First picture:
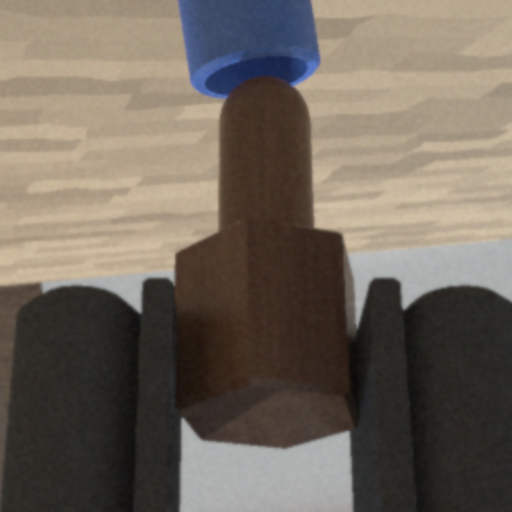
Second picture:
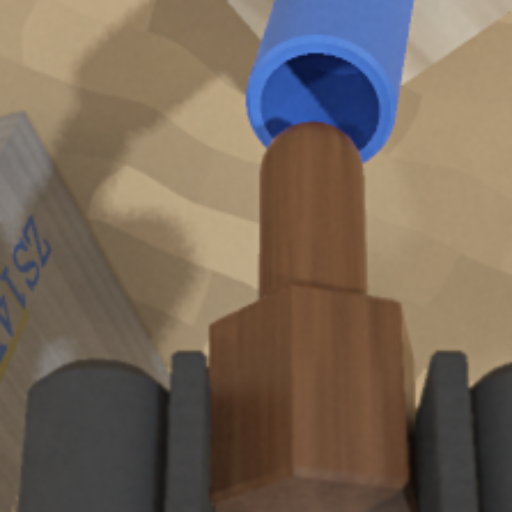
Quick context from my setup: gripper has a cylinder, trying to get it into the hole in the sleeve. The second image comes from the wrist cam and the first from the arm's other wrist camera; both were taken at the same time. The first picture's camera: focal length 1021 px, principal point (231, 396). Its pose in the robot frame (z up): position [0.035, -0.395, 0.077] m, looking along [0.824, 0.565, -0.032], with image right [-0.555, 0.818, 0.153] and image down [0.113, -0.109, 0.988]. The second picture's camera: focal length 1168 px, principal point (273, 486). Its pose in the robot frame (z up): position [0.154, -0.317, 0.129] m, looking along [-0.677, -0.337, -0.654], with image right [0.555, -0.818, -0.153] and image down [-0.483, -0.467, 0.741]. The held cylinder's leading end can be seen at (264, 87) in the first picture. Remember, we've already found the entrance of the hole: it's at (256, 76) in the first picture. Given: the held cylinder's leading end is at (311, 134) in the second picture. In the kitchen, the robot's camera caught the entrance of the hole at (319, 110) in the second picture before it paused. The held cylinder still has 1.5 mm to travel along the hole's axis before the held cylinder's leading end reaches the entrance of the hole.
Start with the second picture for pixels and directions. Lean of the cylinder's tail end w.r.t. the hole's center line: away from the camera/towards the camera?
away
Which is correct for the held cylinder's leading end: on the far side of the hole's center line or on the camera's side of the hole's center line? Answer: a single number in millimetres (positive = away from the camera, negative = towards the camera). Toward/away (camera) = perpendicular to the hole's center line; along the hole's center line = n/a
+1.3
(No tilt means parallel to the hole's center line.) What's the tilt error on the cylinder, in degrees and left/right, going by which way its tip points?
12° left
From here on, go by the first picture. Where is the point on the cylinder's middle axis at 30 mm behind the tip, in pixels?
(268, 395)
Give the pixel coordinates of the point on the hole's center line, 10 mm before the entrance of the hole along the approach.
(273, 183)
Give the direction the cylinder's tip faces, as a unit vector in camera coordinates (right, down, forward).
[0.00, -0.93, 0.37]
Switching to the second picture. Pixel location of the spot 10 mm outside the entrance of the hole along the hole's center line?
(302, 182)
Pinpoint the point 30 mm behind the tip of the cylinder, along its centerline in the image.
(316, 487)
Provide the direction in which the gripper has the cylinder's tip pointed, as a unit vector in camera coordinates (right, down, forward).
[0.00, -0.93, 0.37]
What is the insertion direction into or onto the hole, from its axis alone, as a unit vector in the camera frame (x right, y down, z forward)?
[0.15, -0.74, 0.65]
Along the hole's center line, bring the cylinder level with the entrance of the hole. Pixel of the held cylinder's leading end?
(313, 123)
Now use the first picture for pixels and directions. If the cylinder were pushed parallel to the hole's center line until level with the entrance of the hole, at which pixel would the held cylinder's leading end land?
(261, 71)
